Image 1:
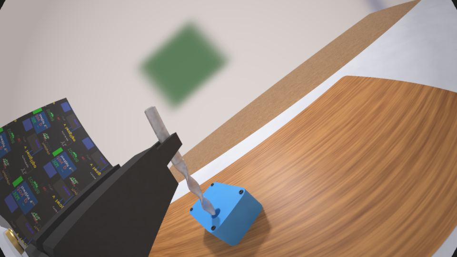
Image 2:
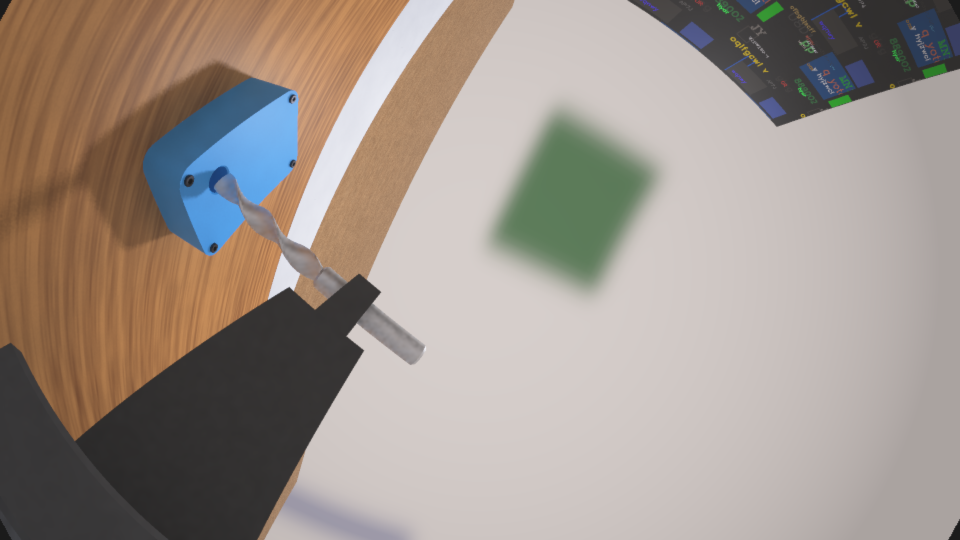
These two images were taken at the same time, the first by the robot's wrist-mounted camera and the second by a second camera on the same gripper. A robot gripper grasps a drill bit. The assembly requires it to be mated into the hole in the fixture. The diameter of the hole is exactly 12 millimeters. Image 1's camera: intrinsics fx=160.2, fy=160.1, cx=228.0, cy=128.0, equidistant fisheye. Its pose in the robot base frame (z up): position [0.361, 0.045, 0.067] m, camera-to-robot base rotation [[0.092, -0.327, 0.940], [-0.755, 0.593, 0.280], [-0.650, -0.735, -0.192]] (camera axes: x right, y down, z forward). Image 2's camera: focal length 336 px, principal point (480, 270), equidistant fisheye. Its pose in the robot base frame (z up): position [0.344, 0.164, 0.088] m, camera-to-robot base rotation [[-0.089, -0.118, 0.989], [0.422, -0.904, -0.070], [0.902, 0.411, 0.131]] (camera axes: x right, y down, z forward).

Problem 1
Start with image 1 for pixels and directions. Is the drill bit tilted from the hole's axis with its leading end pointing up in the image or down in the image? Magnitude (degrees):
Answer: down, 13 degrees
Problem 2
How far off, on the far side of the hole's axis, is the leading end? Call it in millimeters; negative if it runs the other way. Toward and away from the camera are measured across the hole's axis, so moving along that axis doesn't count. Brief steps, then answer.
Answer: Image 1: leading end at (212, 212), hole at (215, 213)
Image 2: leading end at (222, 180), hole at (219, 180)
Let g be the gap along the axis, d the offset away from image 1's camera, and s the offset downward in image 1
s ≈ 1.7 mm
In image 1 it looks 2.6 mm out along the axis: 0.87 g + 0.49 d = 2.6
In image 2 it looks -0.3 mm across the axis (down is positive): -0.8 d - 0.6 s = -0.3
Solving: g = 3.5 mm, d = -0.9 mm
Answer: -0.9
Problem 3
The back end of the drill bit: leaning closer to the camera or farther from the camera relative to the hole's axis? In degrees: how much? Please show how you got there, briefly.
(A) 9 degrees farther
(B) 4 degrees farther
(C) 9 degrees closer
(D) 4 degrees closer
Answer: If it were straight, the drill bit would be seen about 62° from end-on
It's seen about 53° from end-on
Its back end leans 62 - 53 = 9° closer to the camera, so its leading end points farther from the camera
Answer: C
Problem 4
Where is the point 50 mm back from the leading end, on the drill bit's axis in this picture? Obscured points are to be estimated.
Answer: (185, 173)
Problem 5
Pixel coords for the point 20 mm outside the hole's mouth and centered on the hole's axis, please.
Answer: (200, 201)
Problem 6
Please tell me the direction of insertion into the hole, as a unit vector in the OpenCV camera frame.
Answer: [0.65, 0.74, 0.19]
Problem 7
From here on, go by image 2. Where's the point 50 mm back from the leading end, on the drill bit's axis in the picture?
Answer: (299, 256)
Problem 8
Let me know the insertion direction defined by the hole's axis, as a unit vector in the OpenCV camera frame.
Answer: [-0.90, -0.41, -0.13]
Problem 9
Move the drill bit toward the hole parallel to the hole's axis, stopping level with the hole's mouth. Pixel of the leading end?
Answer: (217, 178)
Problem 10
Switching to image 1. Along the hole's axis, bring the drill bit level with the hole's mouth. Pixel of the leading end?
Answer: (214, 214)
